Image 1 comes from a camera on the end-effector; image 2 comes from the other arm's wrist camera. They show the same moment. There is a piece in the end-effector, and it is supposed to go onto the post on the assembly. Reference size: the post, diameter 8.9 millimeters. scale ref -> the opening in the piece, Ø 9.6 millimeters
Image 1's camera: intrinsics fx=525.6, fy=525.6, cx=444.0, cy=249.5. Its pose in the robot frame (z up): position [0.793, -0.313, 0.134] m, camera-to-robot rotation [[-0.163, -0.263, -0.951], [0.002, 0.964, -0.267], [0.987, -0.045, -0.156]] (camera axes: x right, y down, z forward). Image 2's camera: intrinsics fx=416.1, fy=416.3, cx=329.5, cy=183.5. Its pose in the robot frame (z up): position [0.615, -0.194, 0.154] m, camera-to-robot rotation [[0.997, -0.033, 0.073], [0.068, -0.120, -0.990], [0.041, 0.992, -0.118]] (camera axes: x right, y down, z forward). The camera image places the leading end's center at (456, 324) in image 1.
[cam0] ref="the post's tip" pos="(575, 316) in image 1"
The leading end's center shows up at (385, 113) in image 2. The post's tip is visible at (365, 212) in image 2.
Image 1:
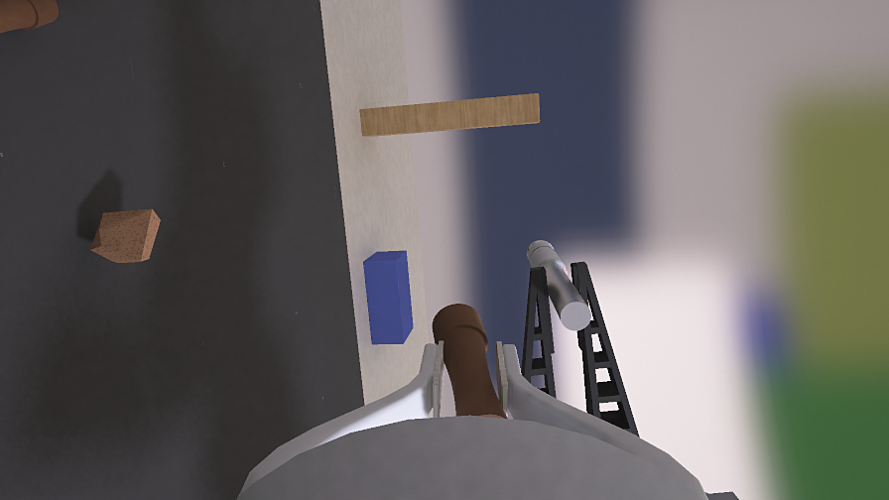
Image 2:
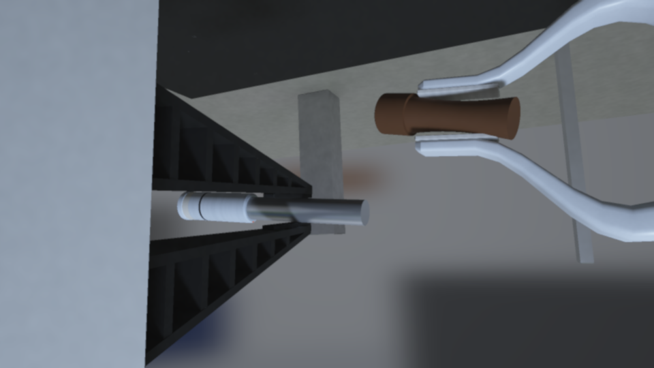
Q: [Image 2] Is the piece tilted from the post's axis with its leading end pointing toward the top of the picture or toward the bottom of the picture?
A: Up
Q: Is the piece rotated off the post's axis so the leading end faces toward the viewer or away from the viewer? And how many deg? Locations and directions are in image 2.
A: 14° away
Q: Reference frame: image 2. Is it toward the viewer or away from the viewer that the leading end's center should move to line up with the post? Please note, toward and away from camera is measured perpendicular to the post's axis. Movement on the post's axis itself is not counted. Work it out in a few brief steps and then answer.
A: Image 2: leading end at (385, 113), post at (365, 212)
Image 1: leading end at (456, 324), post at (575, 316)
Let g be the gap along the axis, d the offset away from image 2's camera, and s the offset downward in image 2
s ≈ -33.9 mm
In image 2 it looks 5.6 mm out along the axis: 0.94 g + 0.34 d + 0.04 s = 5.6
In image 1 it looks -13.3 mm out along the axis: 0.39 g - 0.88 d + 0.28 s = -13.3
Solving: g = 5.0 mm, d = 6.6 mm
Final answer: Toward
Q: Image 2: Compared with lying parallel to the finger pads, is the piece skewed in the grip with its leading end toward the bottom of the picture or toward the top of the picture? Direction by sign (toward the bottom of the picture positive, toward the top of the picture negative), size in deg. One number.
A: -9
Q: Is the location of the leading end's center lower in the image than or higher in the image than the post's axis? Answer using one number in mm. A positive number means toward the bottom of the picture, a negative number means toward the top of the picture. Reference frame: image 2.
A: -33.9
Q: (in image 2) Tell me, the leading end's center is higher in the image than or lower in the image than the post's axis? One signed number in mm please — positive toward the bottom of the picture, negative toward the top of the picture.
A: -33.9
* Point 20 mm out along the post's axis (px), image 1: (591, 343)
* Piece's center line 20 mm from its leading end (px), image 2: (439, 115)
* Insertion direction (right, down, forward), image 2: [-0.91, -0.01, 0.42]
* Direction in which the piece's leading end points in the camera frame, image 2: [-0.77, -0.14, 0.62]
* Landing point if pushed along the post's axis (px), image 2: (370, 114)
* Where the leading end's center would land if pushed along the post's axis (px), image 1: (456, 317)
